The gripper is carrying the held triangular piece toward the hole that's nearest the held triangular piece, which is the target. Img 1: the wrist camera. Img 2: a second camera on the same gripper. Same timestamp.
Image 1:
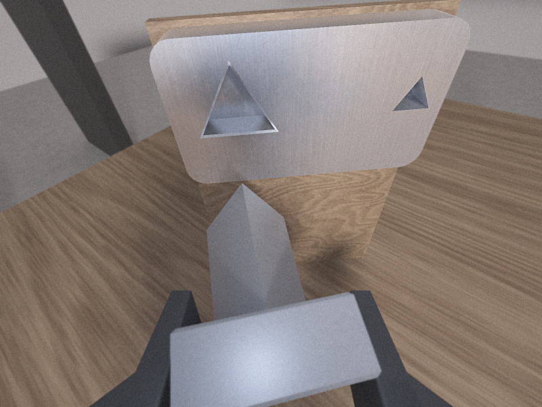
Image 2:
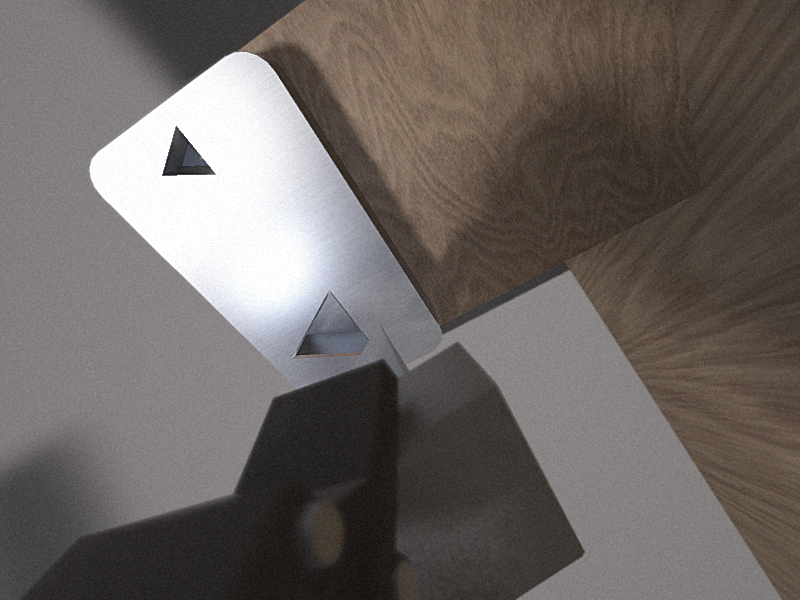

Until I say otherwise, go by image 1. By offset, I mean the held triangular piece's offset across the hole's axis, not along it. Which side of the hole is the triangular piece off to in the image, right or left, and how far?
Right, 4.0 mm
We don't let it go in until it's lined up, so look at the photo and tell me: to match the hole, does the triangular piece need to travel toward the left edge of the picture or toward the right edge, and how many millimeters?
Toward the left edge, 4.0 mm
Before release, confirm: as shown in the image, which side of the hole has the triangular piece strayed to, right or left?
Right
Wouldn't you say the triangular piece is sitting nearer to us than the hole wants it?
No
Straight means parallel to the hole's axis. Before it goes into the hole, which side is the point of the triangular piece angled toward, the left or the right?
It's angled toward the left.
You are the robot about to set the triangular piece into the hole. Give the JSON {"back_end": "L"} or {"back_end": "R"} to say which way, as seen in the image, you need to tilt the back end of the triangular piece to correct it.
{"back_end": "L"}
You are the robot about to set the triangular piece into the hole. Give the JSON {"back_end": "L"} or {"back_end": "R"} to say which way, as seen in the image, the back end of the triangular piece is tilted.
{"back_end": "R"}
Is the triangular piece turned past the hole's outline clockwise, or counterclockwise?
clockwise
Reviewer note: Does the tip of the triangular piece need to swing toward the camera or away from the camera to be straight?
The tip needs to swing 12° away from the camera.
